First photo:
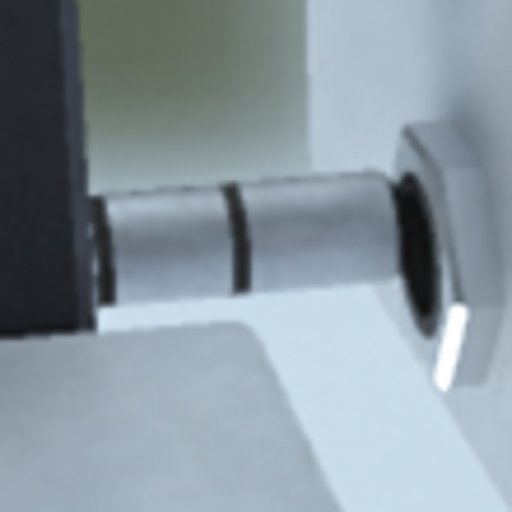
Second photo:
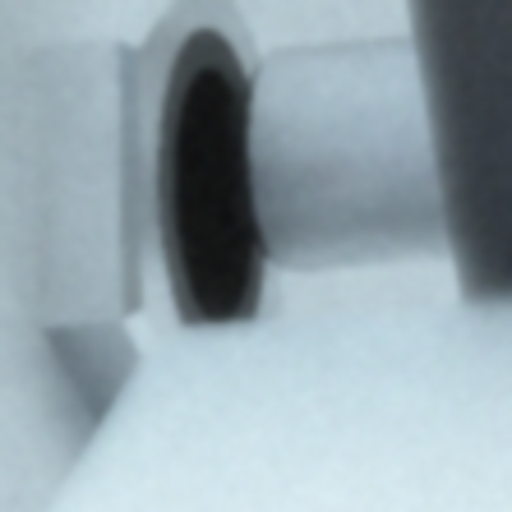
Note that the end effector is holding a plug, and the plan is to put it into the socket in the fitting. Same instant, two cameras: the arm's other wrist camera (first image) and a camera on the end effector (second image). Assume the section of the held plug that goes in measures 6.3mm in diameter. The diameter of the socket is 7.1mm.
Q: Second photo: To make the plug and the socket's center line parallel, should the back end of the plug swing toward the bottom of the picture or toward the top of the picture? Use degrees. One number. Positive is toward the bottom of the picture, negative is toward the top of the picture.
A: 0.0
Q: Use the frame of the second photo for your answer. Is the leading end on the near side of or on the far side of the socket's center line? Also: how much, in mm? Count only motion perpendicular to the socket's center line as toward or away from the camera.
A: 3.0 mm to the far side
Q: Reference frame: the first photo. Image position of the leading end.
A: (400, 224)
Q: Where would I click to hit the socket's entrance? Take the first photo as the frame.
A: (418, 254)
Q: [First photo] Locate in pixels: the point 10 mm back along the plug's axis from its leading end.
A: (222, 240)
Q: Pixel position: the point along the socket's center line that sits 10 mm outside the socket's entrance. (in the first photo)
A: (236, 270)
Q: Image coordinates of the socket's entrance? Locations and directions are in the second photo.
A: (213, 195)
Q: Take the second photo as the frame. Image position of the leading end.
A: (252, 162)
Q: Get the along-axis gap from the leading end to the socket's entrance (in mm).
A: 0.2
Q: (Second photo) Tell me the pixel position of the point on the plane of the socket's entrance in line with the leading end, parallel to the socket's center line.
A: (246, 163)
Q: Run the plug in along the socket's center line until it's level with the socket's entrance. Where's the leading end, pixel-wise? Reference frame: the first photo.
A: (403, 224)
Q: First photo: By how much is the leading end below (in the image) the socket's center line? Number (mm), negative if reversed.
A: -1.7
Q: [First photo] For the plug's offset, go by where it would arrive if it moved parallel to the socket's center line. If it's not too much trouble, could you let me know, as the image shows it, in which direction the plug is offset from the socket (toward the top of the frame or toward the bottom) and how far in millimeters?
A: Toward the top of the frame, 1.7 mm
